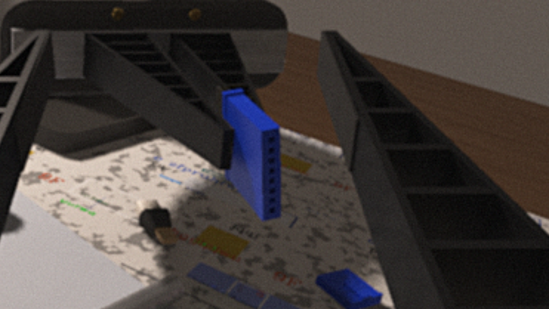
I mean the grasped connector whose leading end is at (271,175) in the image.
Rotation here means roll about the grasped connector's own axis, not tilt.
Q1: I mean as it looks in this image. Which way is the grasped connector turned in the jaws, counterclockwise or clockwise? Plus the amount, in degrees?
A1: counterclockwise, 8 degrees
